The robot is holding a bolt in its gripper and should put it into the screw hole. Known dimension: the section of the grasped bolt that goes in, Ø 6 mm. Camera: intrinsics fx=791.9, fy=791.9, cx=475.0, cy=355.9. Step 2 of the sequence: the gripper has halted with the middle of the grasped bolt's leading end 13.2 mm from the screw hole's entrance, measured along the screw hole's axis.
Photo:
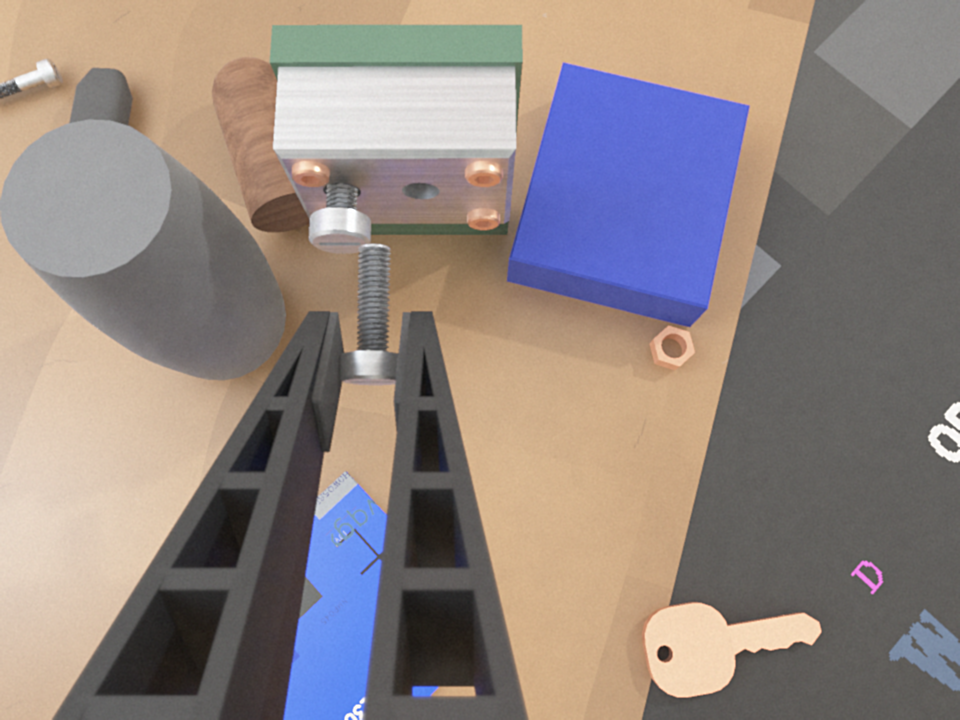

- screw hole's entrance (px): (420, 191)
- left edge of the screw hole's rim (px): (401, 190)
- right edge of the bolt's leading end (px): (390, 248)
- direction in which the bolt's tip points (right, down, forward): [0.00, -0.99, 0.15]
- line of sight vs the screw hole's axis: 65 deg
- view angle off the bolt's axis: 74 deg
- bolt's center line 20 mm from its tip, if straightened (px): (371, 354)

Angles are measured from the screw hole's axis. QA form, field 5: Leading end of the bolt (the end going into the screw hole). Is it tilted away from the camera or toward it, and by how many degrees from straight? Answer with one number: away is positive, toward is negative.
-5°

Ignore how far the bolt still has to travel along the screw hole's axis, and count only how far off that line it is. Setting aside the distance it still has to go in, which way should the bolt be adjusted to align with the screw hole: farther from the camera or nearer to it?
Farther

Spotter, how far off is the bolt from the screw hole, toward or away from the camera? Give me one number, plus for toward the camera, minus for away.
+3.1 mm

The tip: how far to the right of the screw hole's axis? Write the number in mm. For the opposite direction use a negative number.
-8.3
